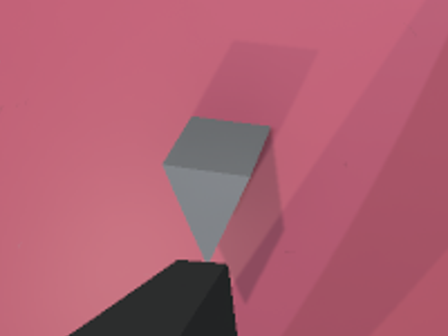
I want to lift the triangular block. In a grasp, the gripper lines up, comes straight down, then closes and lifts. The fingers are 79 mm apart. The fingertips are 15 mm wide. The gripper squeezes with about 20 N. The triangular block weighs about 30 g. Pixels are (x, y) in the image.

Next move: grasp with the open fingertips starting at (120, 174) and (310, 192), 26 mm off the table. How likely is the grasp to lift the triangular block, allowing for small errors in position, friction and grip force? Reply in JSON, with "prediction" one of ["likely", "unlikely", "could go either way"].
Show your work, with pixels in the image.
Way in: clear.
The fingers overlap it by 17 mm from their tips.
Width at the pads: 30 mm
Once gripped, the pads press on it about 20° from head-on.
Weight: about 30 g
Center of mass: (219, 176), 1 mm horizontally from the middle of where it's gripped
The pads can hold that.
Answer: {"prediction": "likely"}
